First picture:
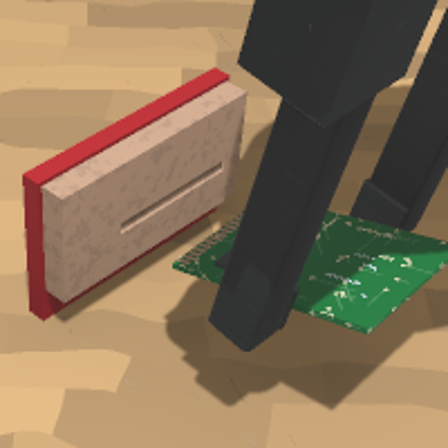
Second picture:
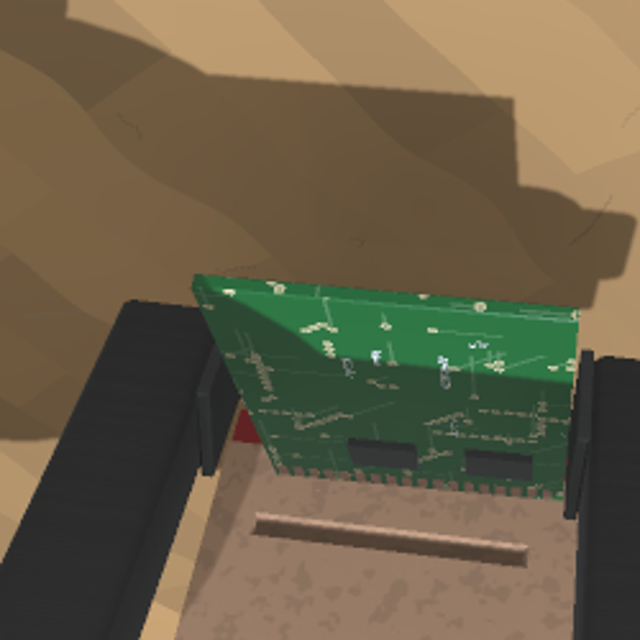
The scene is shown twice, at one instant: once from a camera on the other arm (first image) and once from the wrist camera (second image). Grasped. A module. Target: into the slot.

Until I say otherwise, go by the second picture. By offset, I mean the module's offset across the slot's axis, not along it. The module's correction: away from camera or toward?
Away from the camera.
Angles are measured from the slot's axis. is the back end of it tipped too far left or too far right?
left
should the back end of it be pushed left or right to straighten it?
right
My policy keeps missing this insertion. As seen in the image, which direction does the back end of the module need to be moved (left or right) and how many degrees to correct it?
Right, 5 degrees
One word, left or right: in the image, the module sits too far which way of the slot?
right
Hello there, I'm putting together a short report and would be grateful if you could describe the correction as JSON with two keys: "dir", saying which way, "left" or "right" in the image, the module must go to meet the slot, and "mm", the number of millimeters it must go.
{"dir": "left", "mm": 3.8}
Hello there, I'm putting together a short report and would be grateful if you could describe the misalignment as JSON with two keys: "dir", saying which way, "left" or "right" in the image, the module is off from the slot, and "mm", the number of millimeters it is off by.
{"dir": "right", "mm": 3.8}
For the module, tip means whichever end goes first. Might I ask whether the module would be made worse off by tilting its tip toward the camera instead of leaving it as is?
No
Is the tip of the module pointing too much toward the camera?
No
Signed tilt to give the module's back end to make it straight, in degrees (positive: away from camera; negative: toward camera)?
+14°
